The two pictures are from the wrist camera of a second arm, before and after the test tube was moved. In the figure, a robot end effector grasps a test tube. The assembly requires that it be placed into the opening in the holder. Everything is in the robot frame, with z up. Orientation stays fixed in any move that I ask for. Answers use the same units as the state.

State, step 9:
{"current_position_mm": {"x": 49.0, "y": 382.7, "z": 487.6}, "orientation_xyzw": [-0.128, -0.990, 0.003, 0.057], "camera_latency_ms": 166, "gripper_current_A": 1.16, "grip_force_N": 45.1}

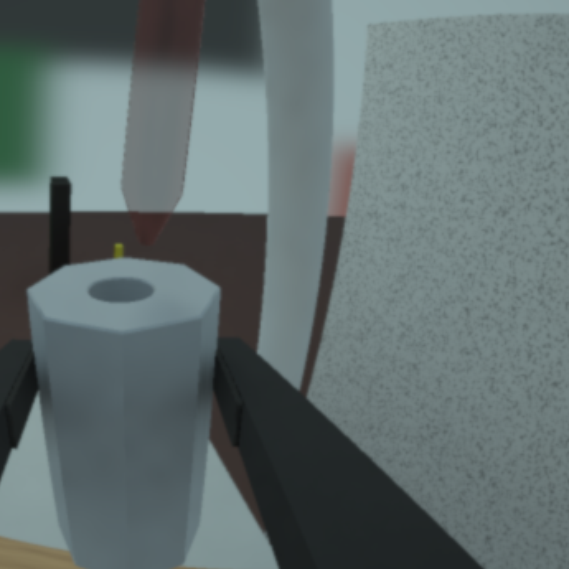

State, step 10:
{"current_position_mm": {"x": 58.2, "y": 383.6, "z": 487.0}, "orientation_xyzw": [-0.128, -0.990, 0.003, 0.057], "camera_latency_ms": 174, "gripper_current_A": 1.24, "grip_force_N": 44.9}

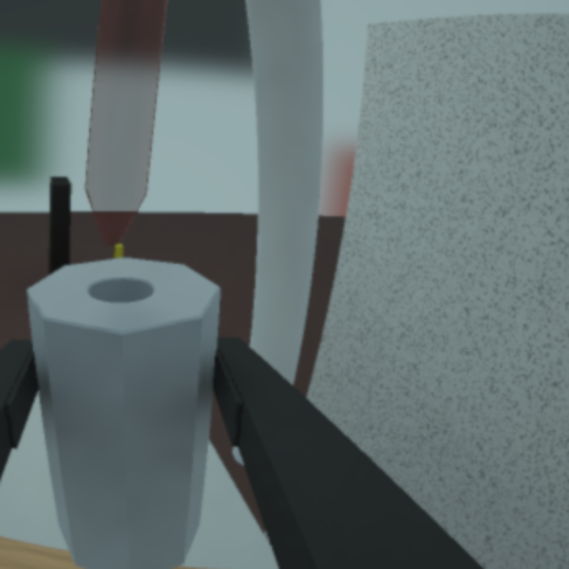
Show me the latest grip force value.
44.9 N
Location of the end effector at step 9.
{"x": 49.0, "y": 382.7, "z": 487.6}
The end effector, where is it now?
{"x": 58.2, "y": 383.6, "z": 487.0}
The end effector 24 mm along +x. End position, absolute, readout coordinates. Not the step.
{"x": 82.2, "y": 383.6, "z": 487.0}
